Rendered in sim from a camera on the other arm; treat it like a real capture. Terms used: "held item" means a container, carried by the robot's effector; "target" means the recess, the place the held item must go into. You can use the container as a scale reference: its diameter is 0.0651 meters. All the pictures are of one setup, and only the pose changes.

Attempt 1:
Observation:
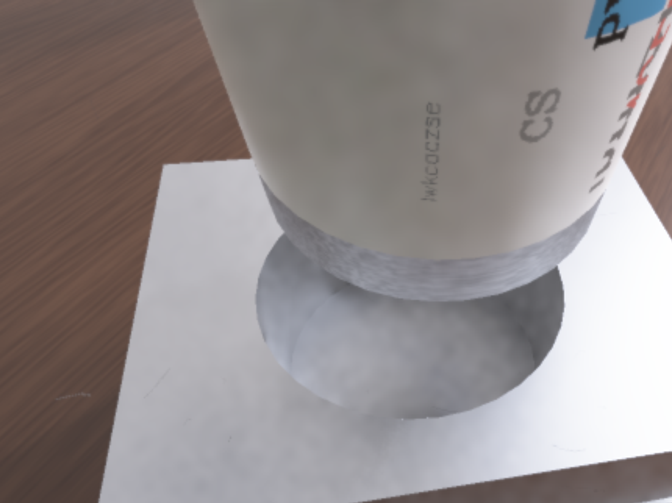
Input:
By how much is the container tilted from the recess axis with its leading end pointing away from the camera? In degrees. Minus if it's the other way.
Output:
4.7

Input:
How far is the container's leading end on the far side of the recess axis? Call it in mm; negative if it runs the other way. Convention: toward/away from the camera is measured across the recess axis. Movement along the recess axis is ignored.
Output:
6.5
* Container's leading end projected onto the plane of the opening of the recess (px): (432, 261)

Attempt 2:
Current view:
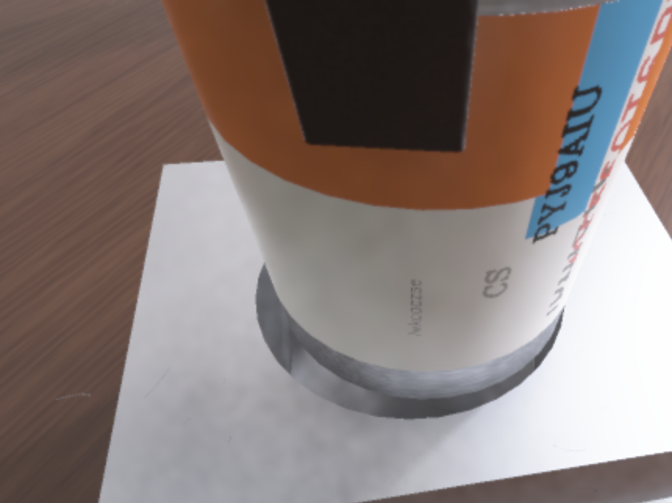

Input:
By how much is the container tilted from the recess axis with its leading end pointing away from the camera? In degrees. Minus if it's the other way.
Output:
0.0

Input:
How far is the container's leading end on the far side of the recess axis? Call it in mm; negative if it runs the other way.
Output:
-0.4
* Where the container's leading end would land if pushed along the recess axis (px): (424, 282)
